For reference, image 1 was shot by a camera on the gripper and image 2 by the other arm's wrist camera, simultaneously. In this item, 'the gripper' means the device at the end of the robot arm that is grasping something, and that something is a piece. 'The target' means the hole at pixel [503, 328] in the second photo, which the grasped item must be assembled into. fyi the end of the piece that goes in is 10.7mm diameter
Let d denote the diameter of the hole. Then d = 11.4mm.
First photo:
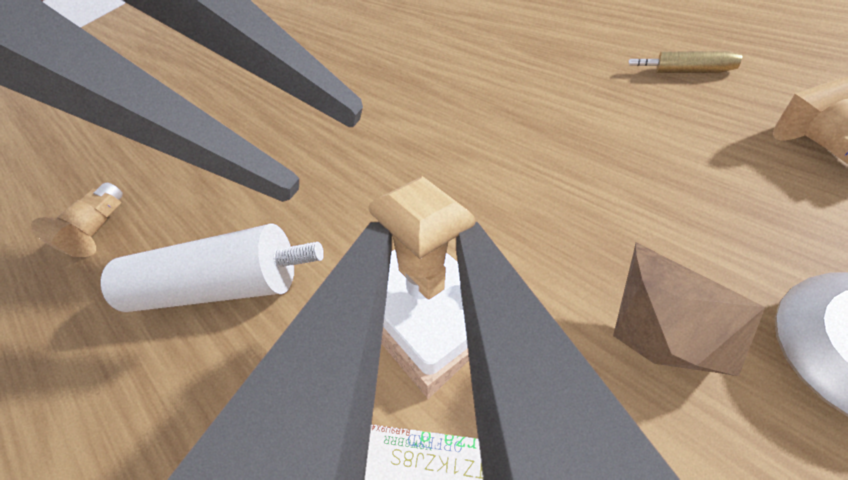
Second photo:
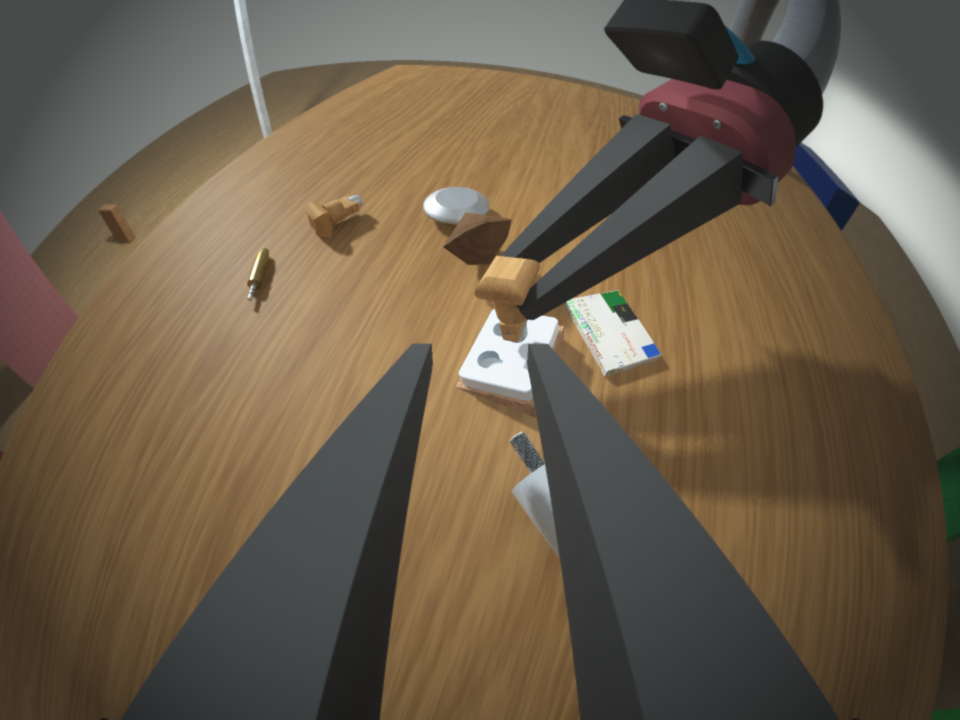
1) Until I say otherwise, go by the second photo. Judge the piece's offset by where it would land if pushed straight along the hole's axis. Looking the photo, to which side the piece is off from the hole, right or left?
Right
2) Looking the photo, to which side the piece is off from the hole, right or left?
Right
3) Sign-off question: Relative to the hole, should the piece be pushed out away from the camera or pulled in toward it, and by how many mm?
Out away from the camera, 12 mm
